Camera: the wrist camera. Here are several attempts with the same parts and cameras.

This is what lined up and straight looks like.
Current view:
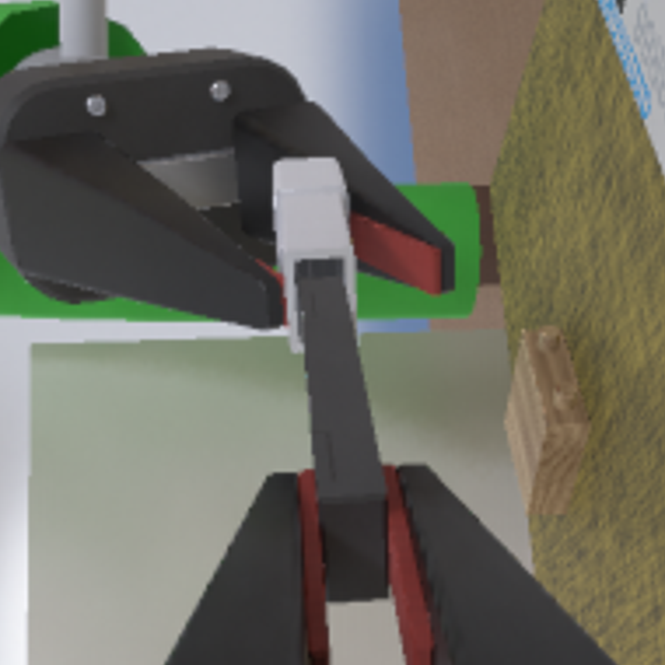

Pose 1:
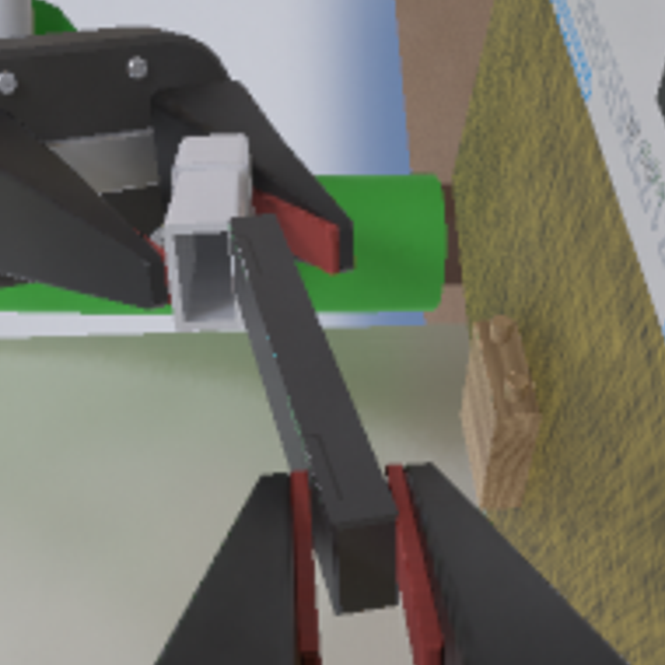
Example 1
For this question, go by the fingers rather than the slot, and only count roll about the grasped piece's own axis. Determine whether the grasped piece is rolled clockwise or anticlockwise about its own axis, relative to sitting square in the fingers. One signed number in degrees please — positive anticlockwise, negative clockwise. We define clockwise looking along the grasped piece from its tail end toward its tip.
-1
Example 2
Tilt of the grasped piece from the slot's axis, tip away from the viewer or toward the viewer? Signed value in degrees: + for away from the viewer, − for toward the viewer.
-8
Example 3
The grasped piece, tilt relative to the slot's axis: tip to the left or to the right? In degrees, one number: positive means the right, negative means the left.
-10
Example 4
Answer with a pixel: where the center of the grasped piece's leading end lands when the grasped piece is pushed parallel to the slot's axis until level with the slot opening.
(254, 246)

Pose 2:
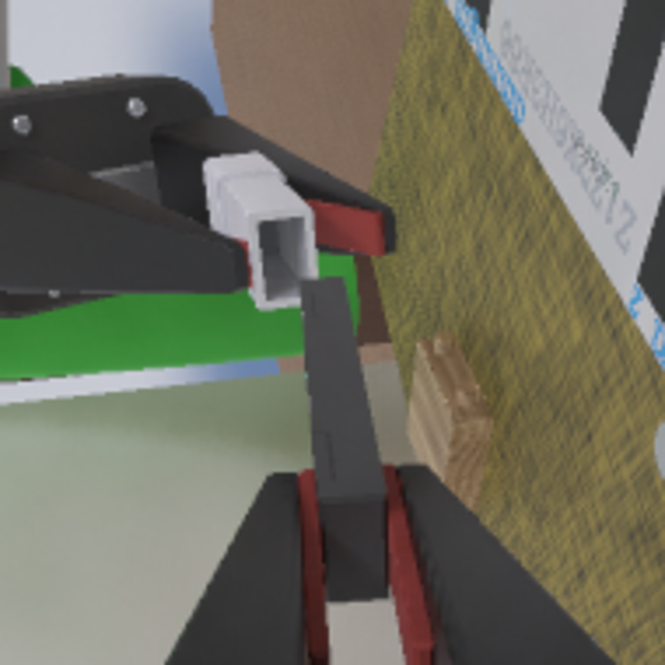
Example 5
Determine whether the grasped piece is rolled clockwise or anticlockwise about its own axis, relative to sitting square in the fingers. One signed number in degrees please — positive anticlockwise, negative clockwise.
0
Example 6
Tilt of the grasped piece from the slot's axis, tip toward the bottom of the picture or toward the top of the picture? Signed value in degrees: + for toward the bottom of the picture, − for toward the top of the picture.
-4
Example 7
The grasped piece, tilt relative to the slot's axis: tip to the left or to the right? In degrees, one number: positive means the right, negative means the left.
8
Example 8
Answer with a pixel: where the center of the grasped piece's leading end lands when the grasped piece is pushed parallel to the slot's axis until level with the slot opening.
(295, 278)

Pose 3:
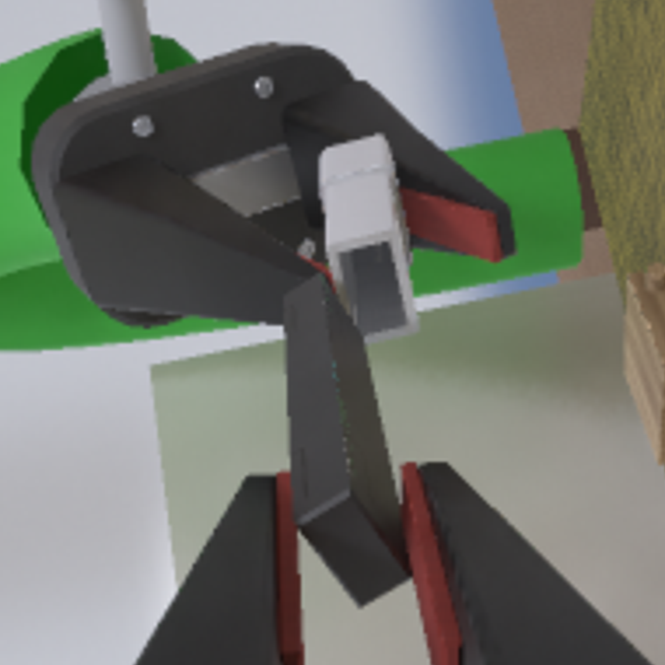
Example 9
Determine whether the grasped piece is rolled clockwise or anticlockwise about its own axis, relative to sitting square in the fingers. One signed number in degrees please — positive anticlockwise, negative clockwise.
30
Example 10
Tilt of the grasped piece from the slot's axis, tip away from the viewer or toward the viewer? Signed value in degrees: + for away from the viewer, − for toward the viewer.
1
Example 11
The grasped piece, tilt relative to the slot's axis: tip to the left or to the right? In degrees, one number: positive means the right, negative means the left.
-3
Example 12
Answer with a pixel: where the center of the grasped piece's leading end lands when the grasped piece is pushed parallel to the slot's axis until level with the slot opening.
(323, 315)

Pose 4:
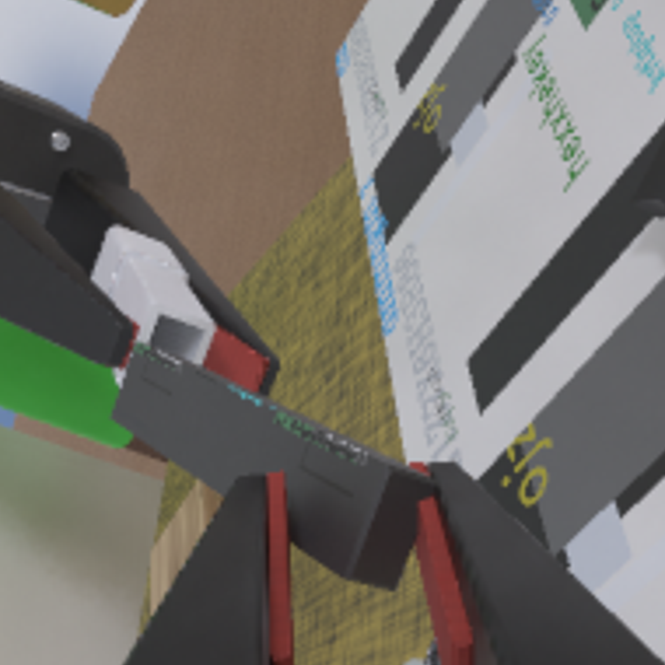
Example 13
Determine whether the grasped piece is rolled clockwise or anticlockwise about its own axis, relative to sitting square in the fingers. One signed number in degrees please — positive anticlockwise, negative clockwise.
-27
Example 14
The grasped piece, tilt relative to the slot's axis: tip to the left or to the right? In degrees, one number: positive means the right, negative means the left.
-14
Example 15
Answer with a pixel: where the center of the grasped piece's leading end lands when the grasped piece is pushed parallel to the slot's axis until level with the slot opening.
(129, 354)

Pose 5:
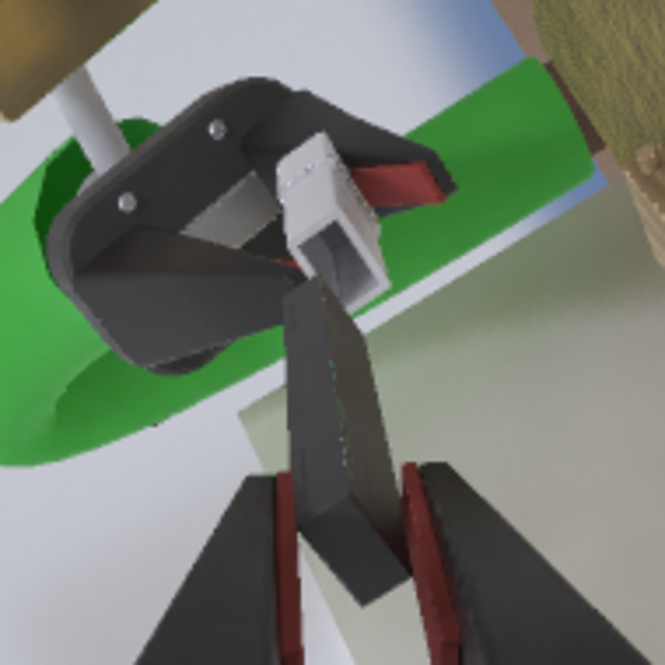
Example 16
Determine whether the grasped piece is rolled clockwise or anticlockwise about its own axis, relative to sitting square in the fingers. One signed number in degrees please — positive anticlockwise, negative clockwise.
32
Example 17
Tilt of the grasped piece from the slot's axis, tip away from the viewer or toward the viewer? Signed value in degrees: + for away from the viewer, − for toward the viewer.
0
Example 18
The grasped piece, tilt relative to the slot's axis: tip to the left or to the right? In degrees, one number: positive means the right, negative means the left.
0
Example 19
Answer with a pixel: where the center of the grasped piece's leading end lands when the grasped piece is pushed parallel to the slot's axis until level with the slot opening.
(318, 270)

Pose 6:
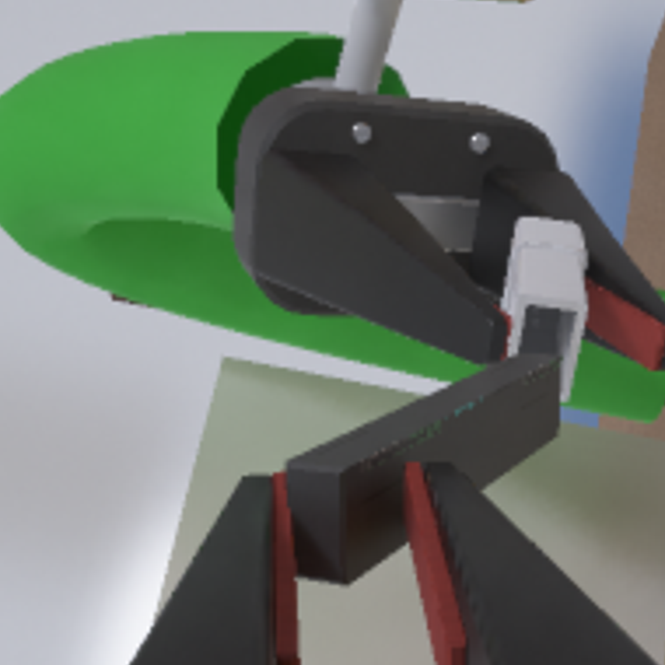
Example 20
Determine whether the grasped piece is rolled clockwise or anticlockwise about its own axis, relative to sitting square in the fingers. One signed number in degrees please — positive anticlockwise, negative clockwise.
-3
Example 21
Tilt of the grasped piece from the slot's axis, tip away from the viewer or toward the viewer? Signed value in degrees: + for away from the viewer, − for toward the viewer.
8
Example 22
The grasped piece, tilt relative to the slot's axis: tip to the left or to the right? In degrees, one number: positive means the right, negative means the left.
18
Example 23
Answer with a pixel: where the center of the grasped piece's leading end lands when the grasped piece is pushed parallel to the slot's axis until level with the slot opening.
(539, 367)

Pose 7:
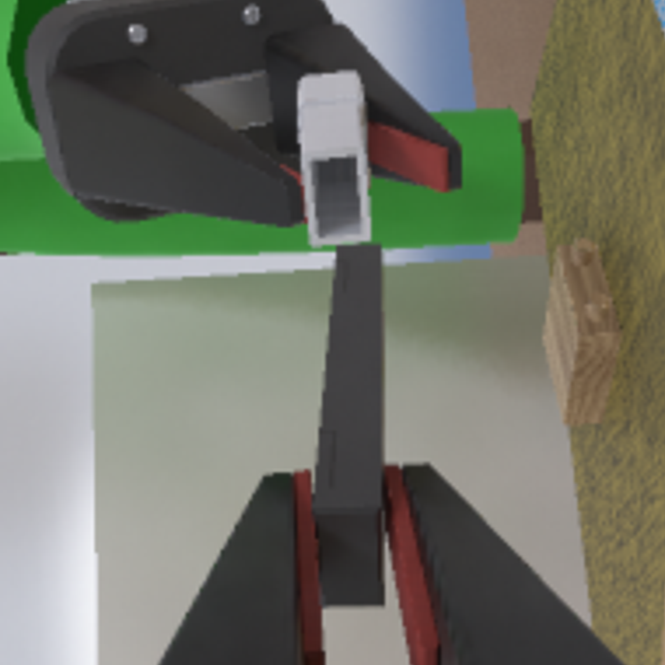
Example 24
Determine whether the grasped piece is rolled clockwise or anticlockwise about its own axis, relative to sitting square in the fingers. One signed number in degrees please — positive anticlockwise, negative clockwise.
0
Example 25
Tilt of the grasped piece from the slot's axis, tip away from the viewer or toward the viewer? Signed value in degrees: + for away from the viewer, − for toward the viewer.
-2
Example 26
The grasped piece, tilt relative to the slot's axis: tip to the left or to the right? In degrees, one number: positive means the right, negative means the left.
3
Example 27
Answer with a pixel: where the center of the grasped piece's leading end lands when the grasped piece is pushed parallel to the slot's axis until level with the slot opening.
(354, 214)
